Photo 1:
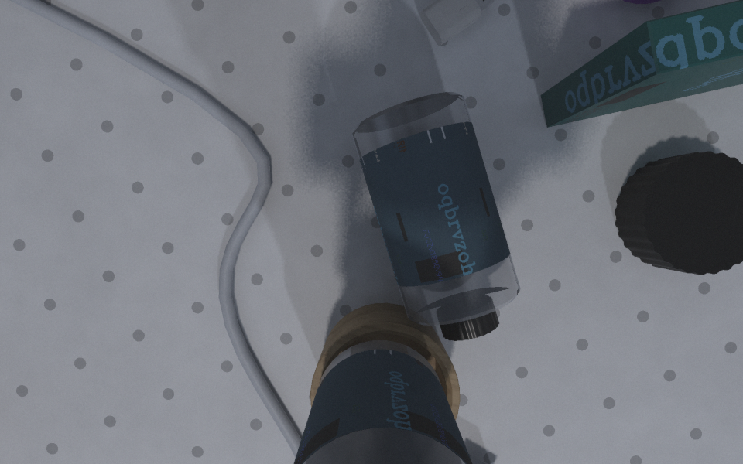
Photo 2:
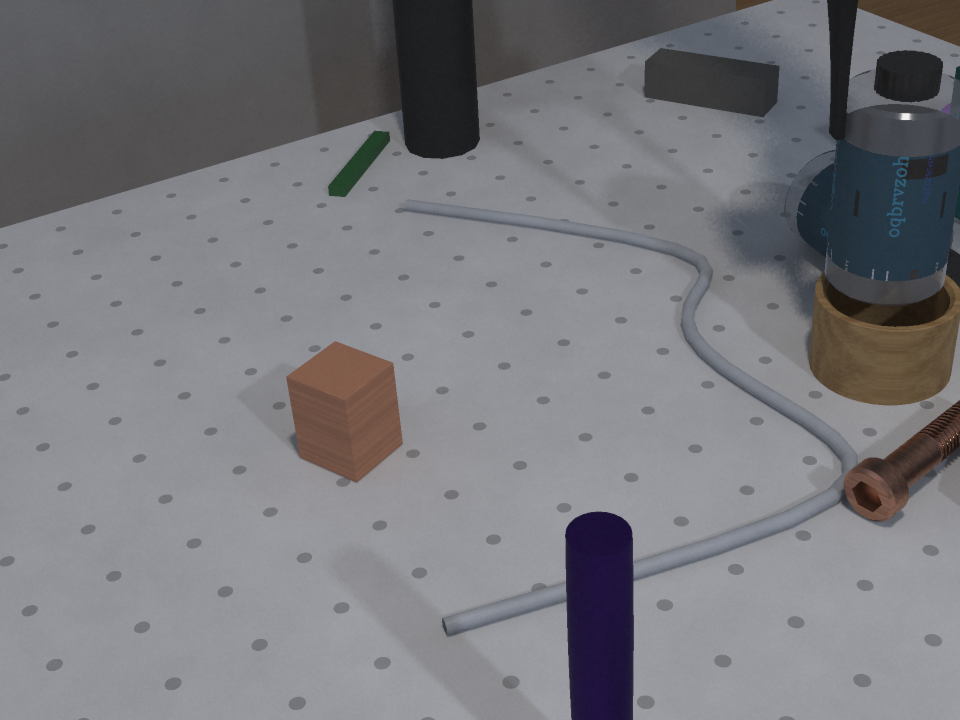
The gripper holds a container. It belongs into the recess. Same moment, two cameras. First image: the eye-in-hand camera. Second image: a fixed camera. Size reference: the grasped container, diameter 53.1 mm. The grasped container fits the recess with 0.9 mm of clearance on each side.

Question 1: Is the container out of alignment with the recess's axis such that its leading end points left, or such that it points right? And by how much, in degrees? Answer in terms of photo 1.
0°
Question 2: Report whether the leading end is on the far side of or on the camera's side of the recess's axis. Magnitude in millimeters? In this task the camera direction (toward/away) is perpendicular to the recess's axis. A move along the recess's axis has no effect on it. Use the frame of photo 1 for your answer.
1.6 mm to the camera's side
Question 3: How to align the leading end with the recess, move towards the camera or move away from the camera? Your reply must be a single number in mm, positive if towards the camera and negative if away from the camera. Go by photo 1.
-1.6
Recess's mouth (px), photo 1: (385, 396)
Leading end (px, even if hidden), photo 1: (379, 400)
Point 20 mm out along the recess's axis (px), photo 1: (386, 419)
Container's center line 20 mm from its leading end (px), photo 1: (380, 424)
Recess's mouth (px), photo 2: (888, 291)
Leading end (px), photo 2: (883, 277)
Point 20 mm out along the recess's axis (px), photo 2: (892, 254)
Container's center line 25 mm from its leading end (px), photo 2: (889, 229)
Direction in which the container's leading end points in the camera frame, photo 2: [0.06, 0.83, 0.56]
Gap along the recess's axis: 7.3 mm
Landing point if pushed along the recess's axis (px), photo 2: (882, 290)
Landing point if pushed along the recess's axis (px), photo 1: (379, 393)
